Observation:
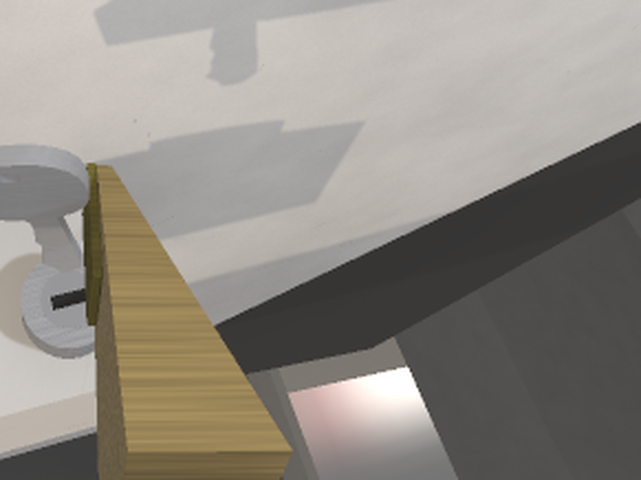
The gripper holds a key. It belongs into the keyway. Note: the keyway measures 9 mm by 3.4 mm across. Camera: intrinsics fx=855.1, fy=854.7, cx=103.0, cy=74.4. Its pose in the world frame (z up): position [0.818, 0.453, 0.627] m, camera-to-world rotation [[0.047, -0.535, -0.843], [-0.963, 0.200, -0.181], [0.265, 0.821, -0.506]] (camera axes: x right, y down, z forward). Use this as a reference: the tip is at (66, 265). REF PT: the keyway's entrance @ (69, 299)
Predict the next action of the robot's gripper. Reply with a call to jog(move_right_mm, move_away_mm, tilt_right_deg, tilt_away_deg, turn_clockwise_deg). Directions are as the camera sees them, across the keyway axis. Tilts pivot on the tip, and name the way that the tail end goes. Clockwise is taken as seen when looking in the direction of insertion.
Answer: jog(1.0, 0.6, 11, 2, -14)
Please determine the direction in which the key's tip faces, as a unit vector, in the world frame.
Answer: [-0.98, -0.19, 0.02]
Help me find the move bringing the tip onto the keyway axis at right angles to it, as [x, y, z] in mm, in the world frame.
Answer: [0.0, -1.1, -0.3]
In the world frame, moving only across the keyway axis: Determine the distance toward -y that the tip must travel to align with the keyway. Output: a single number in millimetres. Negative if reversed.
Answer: 1.1
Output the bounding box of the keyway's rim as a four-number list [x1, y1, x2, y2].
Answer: [49, 287, 89, 310]
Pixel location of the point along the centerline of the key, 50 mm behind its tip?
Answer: (11, 171)
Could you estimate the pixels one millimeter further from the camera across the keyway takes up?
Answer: 4.0
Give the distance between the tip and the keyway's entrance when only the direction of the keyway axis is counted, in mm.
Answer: 25.1 mm
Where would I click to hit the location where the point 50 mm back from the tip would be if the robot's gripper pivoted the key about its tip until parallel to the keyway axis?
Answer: (69, 162)
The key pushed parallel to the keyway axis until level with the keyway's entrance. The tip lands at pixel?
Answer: (65, 301)
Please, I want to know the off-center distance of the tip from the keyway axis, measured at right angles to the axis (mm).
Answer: 1.2 mm
